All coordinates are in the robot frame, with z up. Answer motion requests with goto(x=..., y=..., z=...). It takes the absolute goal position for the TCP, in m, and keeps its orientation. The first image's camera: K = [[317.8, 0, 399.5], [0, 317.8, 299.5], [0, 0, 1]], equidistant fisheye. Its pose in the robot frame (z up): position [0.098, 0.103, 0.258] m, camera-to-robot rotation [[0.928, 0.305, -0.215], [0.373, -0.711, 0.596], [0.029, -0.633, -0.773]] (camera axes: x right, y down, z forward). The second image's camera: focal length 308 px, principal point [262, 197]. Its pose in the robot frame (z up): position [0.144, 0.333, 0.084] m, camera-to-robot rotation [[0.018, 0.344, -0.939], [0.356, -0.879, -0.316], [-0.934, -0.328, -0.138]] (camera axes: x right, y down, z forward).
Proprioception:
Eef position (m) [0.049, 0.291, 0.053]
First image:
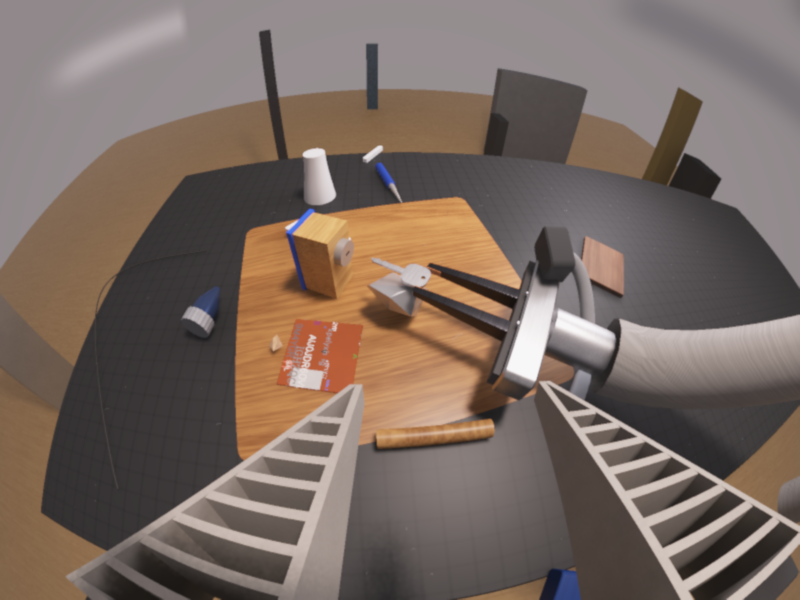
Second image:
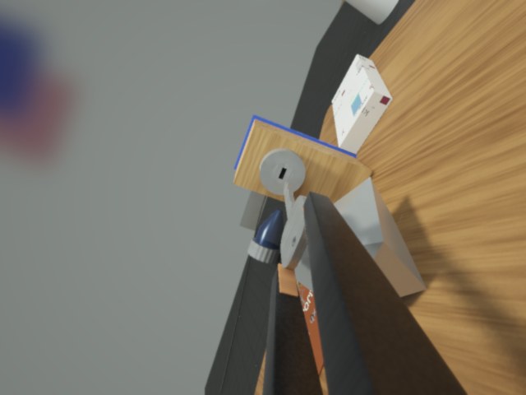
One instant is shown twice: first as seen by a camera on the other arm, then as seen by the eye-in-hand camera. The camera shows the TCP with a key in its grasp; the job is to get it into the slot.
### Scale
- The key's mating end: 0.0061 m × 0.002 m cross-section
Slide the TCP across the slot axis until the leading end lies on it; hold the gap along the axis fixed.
goto(x=0.049, y=0.289, z=0.053)

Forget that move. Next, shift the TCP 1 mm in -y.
goto(x=0.049, y=0.290, z=0.053)
